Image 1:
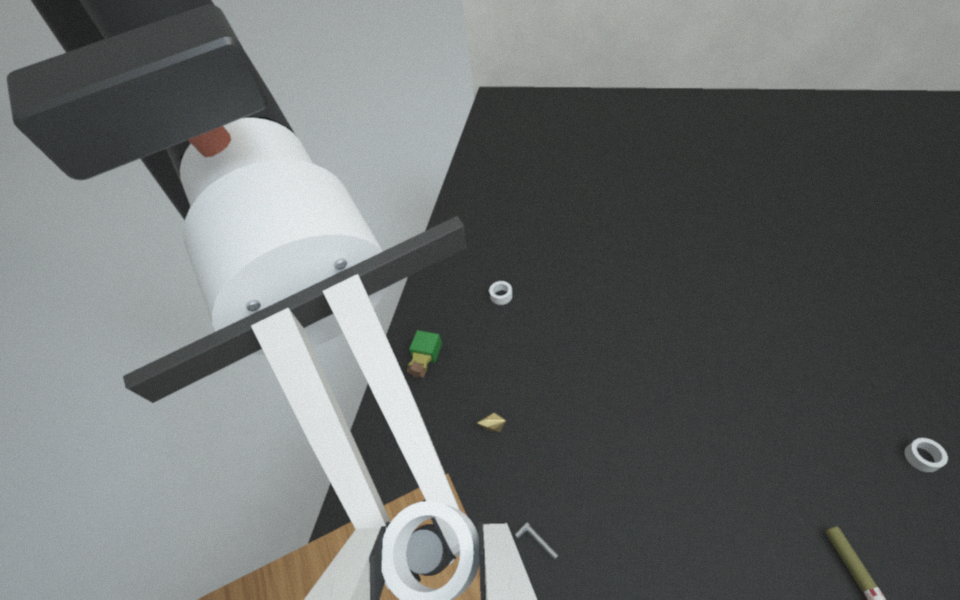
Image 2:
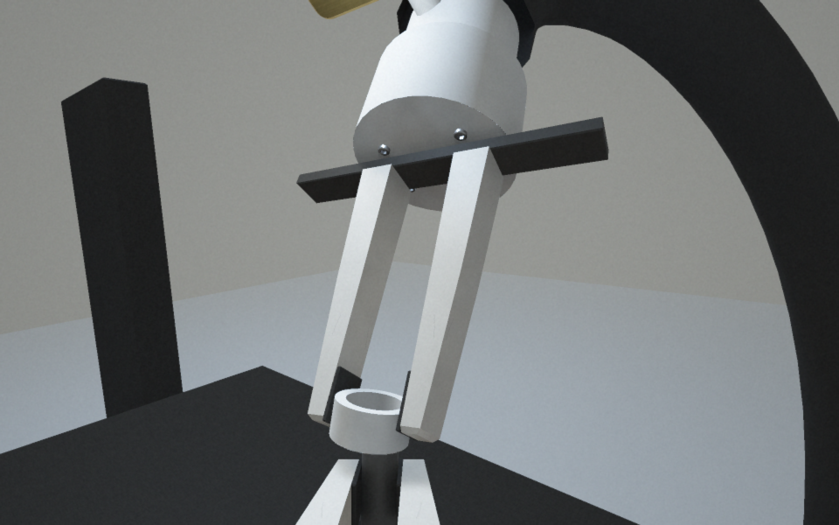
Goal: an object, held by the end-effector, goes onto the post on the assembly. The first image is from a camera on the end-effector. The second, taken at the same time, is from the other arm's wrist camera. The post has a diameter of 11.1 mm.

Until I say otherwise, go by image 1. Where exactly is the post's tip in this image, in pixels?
(422, 551)
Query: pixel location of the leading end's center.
(437, 552)
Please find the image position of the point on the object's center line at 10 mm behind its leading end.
(427, 552)
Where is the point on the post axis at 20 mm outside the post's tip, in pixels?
(415, 553)
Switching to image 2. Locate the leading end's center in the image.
(369, 437)
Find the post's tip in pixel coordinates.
(380, 447)
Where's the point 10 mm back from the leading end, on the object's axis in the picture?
(374, 405)
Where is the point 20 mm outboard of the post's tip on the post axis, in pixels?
(381, 379)
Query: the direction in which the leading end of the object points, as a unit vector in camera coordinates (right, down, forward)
[-0.15, 0.99, -0.01]
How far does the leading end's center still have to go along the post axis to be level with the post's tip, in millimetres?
2.3 mm
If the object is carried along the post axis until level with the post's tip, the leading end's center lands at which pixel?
(369, 445)
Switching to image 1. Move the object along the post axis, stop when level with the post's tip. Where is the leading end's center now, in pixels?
(437, 551)
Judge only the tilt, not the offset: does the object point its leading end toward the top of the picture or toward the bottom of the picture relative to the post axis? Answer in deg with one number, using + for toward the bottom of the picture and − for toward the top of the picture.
1
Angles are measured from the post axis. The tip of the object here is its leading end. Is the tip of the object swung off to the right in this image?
Yes.
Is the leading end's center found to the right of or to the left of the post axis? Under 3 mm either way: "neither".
Right
